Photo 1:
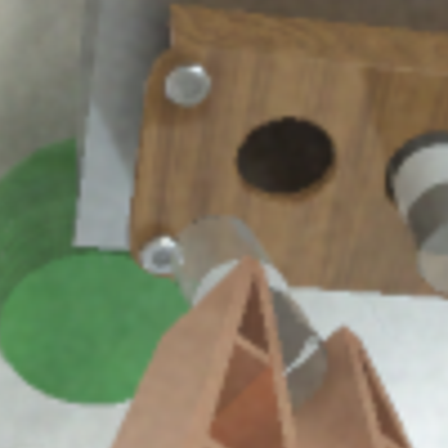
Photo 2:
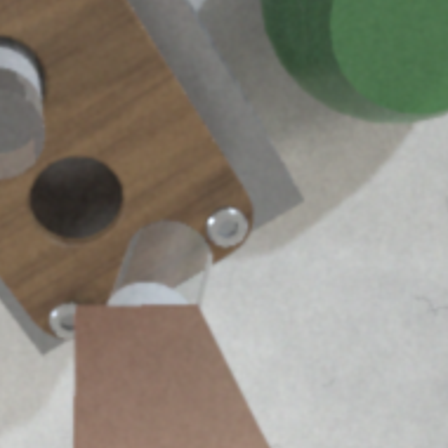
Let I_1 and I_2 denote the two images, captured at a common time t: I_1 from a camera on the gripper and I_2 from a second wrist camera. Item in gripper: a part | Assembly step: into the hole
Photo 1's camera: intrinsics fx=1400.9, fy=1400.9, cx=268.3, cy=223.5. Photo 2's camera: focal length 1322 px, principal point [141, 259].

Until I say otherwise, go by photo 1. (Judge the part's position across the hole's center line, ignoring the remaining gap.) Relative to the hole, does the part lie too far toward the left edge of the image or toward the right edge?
It lies too far toward the left edge.
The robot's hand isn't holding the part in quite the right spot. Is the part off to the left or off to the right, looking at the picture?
It's off to the left.
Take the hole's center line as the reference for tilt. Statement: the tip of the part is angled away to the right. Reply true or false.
false
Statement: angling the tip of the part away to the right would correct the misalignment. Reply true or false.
true
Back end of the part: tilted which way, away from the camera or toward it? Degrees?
Toward the camera, 13.5°
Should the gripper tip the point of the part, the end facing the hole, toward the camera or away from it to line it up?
Toward the camera
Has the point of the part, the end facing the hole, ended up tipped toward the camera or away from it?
Away from it
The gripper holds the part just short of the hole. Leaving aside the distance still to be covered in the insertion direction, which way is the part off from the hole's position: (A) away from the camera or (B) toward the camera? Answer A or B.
A
